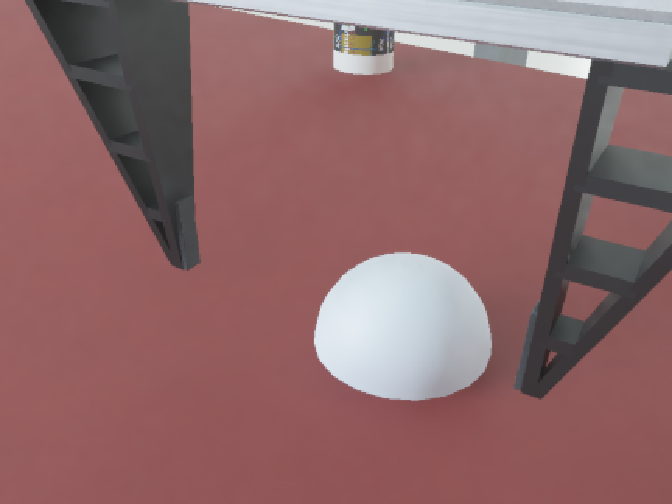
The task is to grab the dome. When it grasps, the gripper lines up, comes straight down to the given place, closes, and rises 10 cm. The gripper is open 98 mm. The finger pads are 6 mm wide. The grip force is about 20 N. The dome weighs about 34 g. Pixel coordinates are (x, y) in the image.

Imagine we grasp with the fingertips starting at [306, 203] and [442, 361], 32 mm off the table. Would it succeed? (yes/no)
no
